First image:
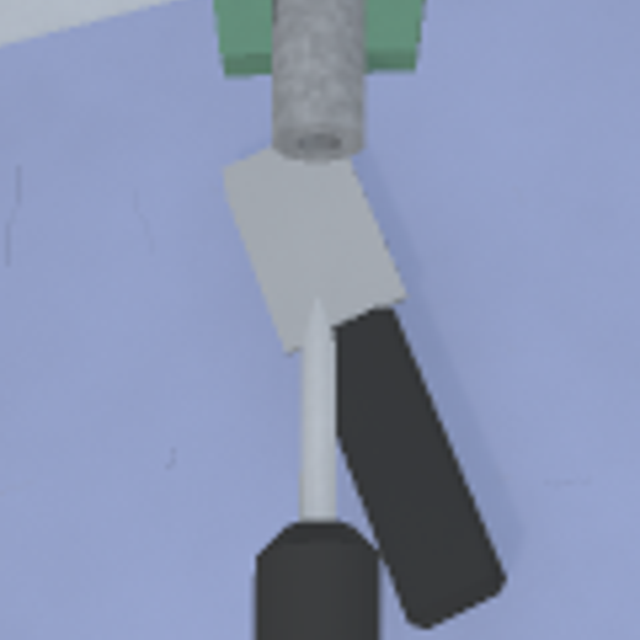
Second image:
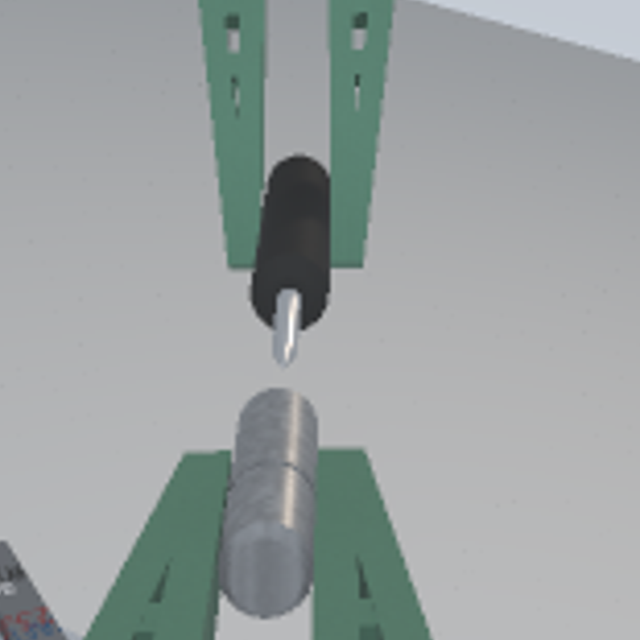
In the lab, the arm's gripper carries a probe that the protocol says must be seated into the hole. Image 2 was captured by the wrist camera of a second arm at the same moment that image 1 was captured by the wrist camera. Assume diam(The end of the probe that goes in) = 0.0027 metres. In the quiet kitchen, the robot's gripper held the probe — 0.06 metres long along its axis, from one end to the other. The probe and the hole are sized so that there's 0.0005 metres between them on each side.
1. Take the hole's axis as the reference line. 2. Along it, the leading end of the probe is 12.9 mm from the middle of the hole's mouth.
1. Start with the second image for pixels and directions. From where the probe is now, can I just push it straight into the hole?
Yes. It's lined up and straight, so guide it straight in.
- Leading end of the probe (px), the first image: (318, 295)
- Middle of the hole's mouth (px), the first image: (319, 143)
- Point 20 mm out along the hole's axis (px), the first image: (318, 386)
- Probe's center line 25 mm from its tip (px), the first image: (317, 632)
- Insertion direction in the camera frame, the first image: [-0.04, -0.87, 0.49]
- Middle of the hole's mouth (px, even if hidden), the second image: (278, 428)
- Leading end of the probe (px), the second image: (283, 366)
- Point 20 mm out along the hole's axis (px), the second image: (285, 339)
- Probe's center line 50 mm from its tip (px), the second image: (297, 207)
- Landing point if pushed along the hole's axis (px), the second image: (278, 427)
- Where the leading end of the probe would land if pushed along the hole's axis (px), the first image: (318, 142)

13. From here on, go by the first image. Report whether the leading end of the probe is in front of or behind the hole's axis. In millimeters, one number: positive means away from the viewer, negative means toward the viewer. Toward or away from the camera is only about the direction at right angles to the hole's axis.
-0.1
